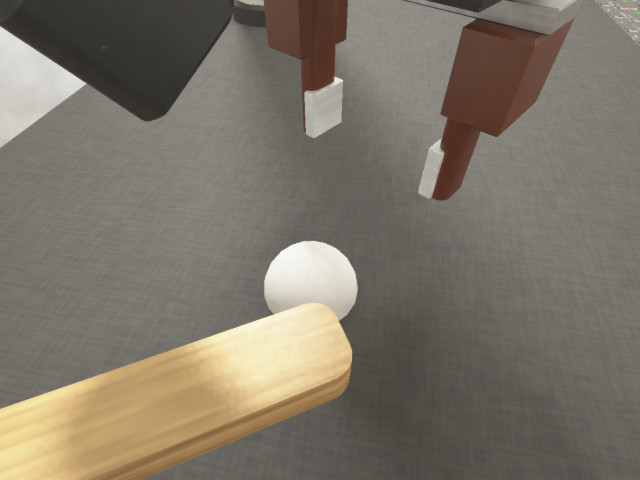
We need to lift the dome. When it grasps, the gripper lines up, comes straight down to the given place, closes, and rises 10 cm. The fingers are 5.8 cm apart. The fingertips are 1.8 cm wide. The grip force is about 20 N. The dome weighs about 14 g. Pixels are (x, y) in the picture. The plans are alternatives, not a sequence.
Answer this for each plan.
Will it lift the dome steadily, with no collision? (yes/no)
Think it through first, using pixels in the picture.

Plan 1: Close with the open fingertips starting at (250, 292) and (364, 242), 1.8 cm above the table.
Way in: clear.
The fingers overlap it by 0.4 cm from their tips.
They meet a corner or a slope.
That's too steep for friction to hold.
Answer: no

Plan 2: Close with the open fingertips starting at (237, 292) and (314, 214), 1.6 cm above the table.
Way in: clear.
The fingers overlap it by 0.5 cm from their tips.
They meet a corner or a slope.
That's too steep for friction to hold.
Answer: no
